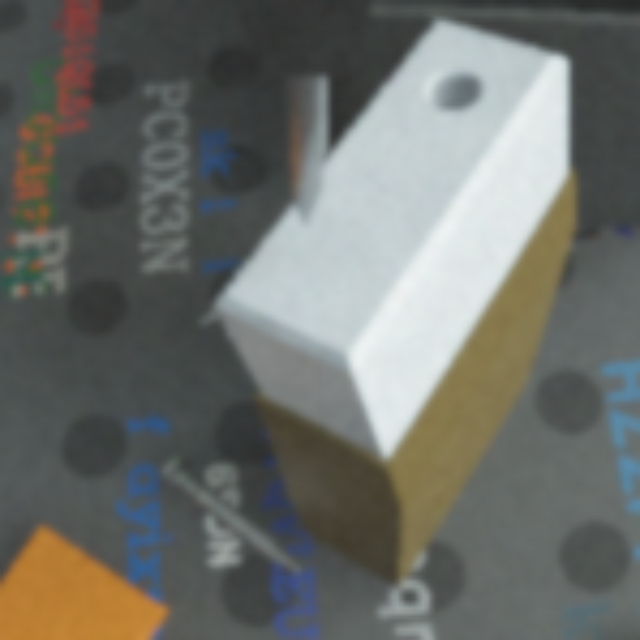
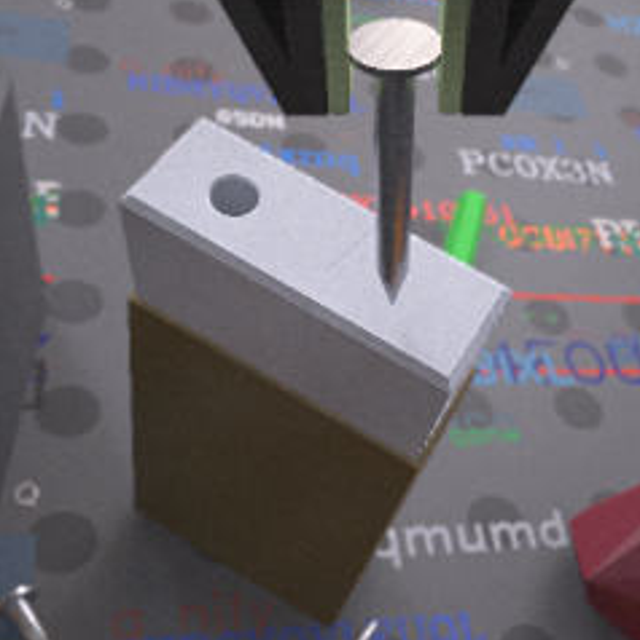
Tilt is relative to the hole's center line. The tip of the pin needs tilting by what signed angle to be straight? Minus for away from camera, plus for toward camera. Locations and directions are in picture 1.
-7°
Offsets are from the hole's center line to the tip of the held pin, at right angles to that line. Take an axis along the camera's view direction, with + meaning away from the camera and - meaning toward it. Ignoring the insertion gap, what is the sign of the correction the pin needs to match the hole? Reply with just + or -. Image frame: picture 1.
+
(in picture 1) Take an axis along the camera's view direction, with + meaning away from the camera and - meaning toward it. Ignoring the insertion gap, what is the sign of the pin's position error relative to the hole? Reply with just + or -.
-
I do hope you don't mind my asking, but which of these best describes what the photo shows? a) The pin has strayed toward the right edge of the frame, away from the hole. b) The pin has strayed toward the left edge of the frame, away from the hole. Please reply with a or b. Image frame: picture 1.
b
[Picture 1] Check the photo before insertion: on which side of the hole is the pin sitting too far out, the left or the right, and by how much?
The left, 22.1 mm
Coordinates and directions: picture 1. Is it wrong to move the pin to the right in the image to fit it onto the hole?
No
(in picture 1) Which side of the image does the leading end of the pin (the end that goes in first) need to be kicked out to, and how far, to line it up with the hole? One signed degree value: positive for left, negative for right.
-13°
